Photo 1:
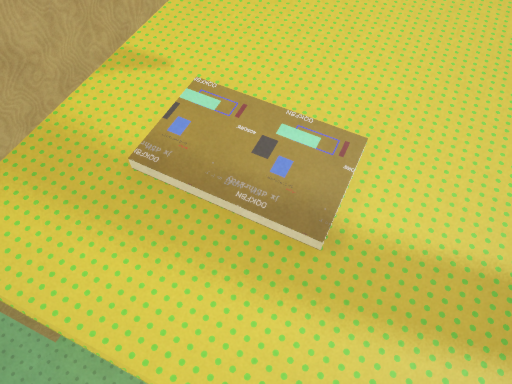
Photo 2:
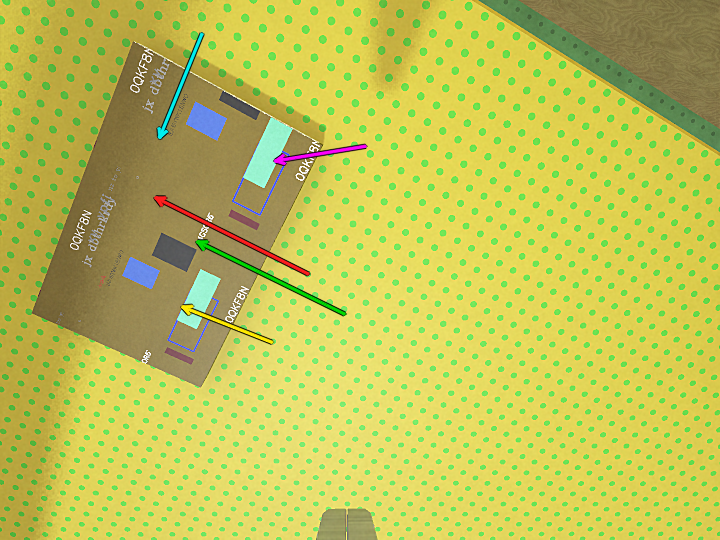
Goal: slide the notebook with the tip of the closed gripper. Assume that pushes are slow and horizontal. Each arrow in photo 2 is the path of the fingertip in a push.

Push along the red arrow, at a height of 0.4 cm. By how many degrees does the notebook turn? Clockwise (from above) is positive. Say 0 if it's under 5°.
-21
